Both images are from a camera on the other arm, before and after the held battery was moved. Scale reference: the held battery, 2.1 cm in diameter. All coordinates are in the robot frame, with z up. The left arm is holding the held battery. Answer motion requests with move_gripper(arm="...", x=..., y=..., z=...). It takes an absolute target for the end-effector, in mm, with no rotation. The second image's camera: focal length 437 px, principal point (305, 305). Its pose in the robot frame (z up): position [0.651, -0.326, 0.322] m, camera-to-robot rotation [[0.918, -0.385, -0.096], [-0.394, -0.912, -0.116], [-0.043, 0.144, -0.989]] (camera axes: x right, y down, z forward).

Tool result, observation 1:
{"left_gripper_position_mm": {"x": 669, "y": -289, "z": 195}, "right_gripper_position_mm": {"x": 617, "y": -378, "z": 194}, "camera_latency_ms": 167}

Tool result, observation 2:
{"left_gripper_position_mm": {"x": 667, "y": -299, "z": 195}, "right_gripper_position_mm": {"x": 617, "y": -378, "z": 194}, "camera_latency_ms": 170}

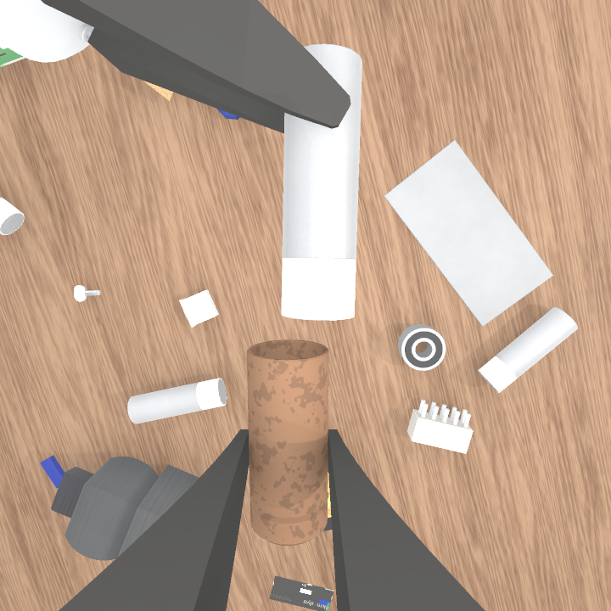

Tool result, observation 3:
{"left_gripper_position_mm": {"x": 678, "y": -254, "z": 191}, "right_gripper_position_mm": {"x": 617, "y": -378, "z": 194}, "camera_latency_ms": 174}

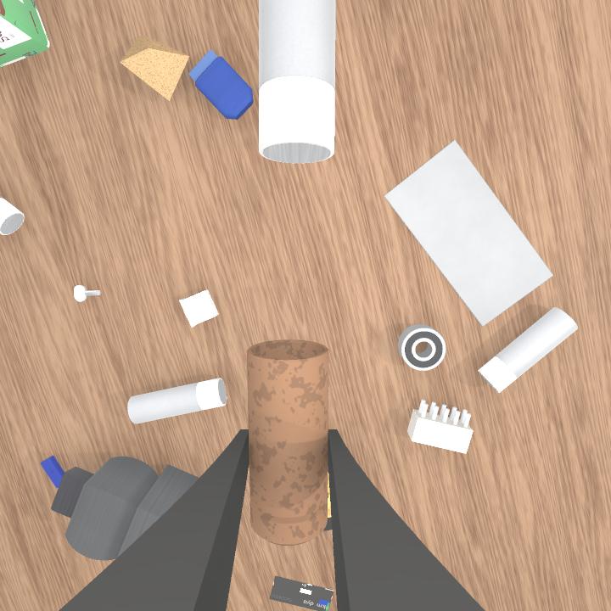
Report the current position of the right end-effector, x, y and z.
{"x": 617, "y": -378, "z": 194}

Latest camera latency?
174 ms
